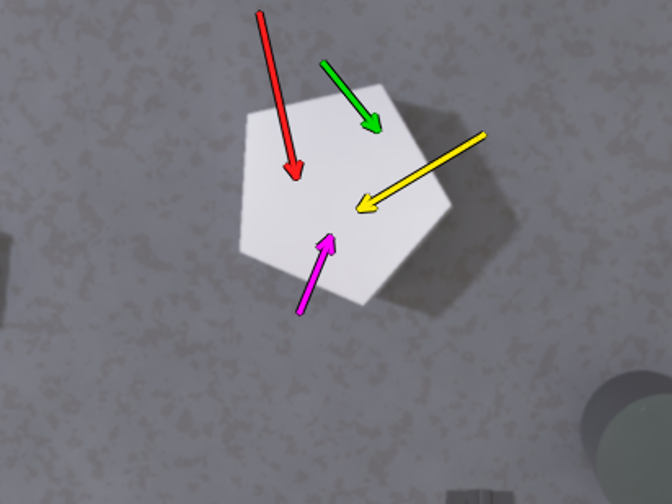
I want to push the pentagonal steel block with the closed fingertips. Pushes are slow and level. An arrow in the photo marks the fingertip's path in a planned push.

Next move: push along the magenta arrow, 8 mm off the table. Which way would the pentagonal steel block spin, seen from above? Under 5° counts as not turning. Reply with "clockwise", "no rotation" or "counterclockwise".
no rotation
